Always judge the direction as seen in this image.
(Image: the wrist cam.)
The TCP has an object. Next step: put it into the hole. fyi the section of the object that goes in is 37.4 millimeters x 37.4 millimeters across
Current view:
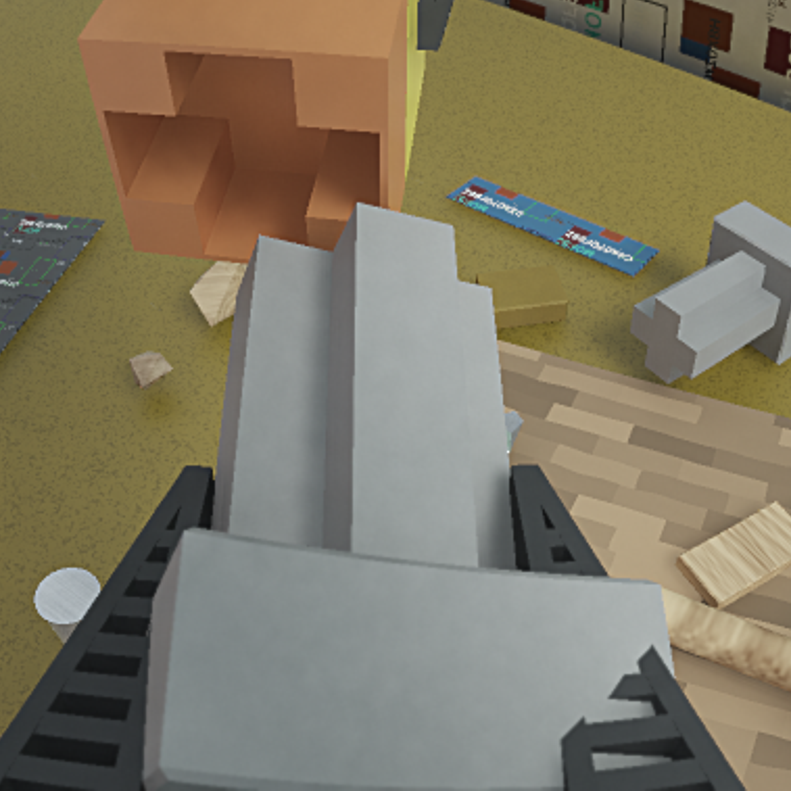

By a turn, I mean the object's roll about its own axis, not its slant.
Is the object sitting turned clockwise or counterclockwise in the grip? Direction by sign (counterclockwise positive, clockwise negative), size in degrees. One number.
-20
